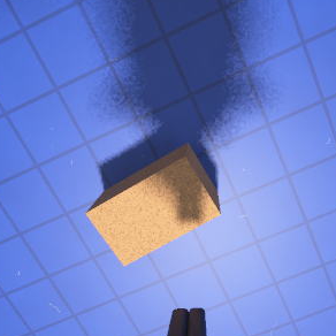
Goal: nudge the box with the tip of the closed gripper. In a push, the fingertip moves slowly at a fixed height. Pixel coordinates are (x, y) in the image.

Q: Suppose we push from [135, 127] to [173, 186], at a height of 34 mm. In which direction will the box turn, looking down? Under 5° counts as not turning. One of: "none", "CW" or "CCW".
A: CW
